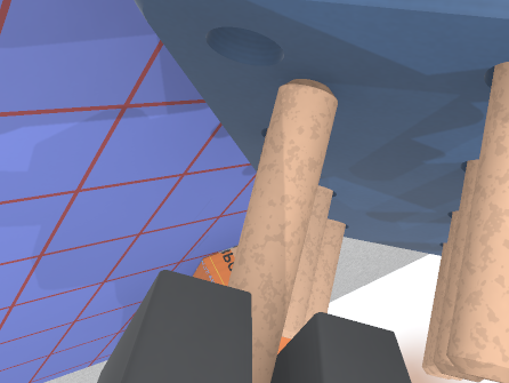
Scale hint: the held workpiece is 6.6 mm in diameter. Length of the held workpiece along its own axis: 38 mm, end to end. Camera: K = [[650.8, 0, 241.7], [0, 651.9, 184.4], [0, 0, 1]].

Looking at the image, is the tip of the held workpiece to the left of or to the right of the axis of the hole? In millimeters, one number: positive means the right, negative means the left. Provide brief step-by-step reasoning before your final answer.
Tip at (310, 87), hole at (244, 47)
Gap along the axis ≈ 0.3 mm
Pushed straight in, it lands at (310, 84)
Its miss has a component of 73.2 px to the right
Scale that way ≈ 9.59 px/mm
Offset = 73.2 / 9.59 = 7.6 mm
Answer: +7.6
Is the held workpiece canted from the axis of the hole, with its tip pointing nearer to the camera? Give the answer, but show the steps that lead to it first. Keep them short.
Tip at (310, 87)
20 mm back along its center line: (265, 267)
If it were straight, that would be at (268, 267)
The difference has a component of 1.1 px further from the camera
At about 1.17 px/mm, that's 1.1 / 1.17 = 0.9 mm
Its tail end leans asin(0.9 / 20) = 3° that way, so its tip points nearer to the camera
Answer: yes
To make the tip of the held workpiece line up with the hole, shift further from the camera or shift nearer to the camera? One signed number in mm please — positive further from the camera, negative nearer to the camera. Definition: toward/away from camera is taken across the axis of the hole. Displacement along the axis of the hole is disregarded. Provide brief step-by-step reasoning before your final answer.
Tip at (310, 87), hole at (244, 47)
Gap along the axis ≈ 0.3 mm
Pushed straight in, it lands at (310, 84)
Its miss has a component of 20.5 px further from the camera
Scale that way ≈ 3.87 px/mm
Offset = 20.5 / 3.87 = 5.3 mm
Answer: -5.3
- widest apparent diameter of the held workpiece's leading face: 40 px
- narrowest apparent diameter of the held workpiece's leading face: 14 px
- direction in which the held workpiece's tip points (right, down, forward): [0.25, -0.95, 0.17]
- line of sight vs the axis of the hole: 66°
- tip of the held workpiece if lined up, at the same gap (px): (244, 49)
